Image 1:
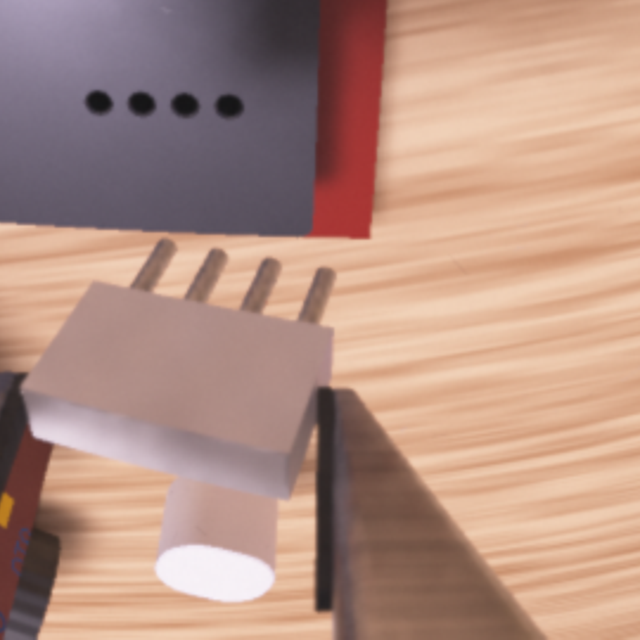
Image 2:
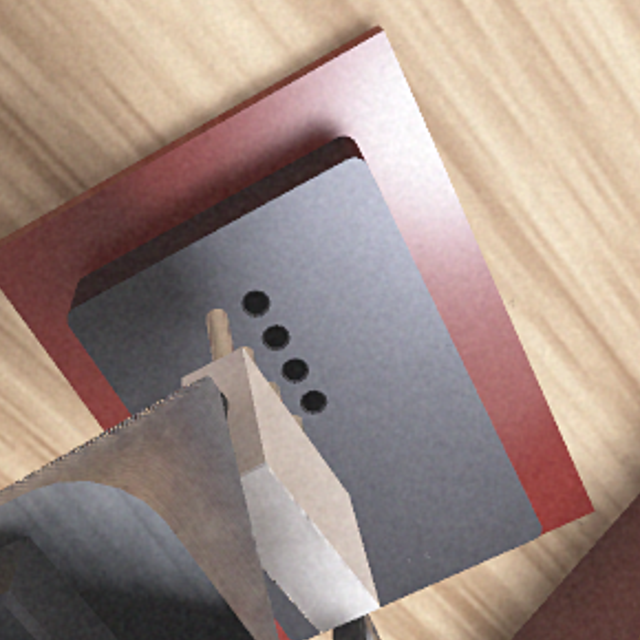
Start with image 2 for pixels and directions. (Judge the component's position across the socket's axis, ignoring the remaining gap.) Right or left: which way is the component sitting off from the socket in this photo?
left
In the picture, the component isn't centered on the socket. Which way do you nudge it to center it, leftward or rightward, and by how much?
Rightward, 5.2 mm
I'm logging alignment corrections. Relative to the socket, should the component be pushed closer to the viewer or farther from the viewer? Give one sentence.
It should be pushed farther from the viewer.
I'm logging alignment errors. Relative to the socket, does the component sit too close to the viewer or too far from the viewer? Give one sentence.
It sits too close to the viewer.
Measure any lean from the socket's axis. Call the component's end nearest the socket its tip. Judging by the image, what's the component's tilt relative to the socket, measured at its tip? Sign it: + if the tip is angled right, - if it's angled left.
-4°
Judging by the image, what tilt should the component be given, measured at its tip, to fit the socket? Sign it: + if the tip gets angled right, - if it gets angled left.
4°
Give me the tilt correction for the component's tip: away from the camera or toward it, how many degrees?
Away from the camera, 13°
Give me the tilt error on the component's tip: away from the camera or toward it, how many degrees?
Toward the camera, 13°
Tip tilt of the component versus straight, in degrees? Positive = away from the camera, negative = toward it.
-13°
